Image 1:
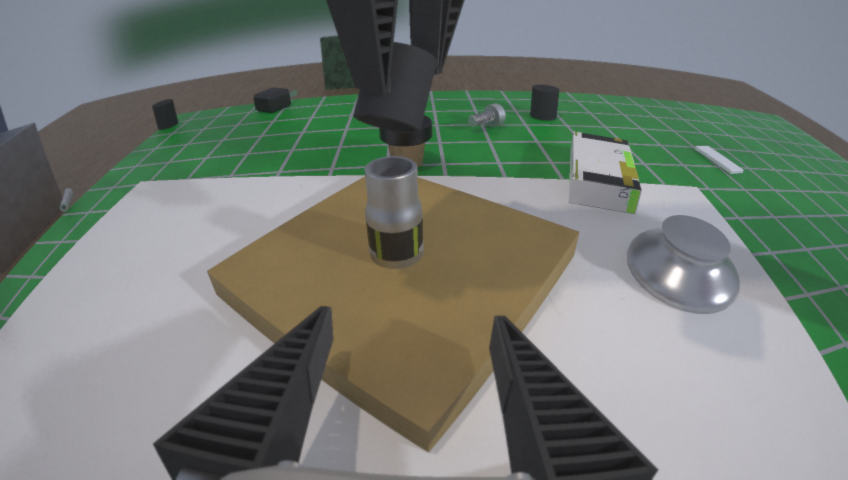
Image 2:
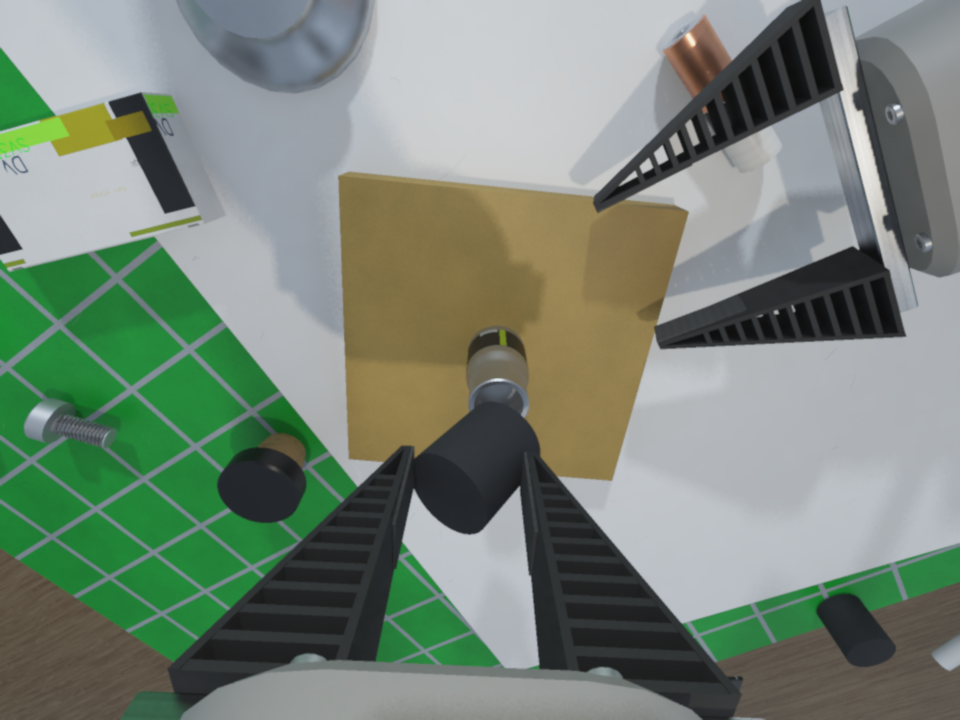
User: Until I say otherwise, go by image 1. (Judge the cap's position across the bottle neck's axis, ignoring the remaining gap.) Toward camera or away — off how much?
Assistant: 1 mm toward the camera.

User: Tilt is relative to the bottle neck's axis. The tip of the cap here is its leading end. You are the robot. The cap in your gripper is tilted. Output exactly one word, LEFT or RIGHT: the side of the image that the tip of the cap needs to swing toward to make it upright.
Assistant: RIGHT

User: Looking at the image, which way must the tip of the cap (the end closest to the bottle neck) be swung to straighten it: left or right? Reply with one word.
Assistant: right

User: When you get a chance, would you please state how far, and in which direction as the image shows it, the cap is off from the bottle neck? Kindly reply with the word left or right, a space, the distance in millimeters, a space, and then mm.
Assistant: left 1 mm

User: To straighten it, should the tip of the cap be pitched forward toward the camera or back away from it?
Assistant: The tip should be pitched back away from the camera.

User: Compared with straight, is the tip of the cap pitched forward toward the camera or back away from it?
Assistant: The tip is pitched forward toward the camera.

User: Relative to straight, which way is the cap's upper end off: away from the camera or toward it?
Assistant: Its upper end is off away from the camera.
